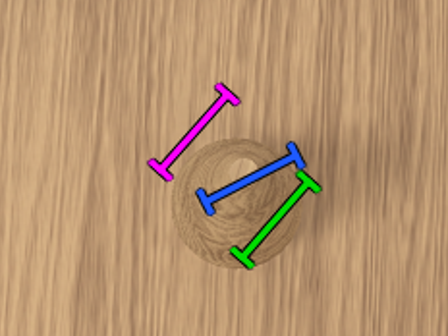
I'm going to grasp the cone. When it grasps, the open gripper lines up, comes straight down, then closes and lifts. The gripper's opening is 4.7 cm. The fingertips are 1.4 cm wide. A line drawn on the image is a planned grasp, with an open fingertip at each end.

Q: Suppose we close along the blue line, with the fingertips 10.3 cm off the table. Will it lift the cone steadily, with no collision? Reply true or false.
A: true
